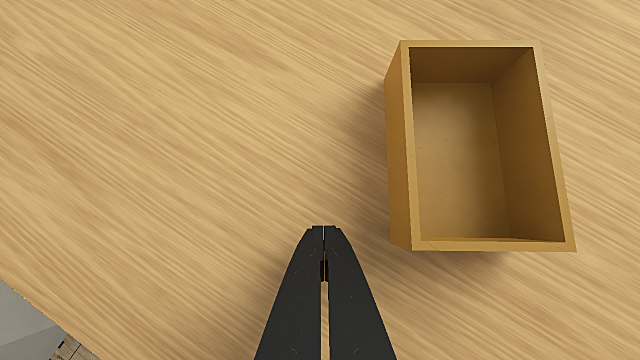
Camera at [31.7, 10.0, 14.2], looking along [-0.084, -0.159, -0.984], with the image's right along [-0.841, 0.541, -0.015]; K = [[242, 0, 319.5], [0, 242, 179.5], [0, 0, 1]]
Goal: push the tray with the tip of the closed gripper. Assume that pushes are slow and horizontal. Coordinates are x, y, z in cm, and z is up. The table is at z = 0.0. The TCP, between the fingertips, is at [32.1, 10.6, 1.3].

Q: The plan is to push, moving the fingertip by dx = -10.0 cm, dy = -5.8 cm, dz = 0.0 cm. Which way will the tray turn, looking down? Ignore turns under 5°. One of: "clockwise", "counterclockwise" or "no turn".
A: clockwise
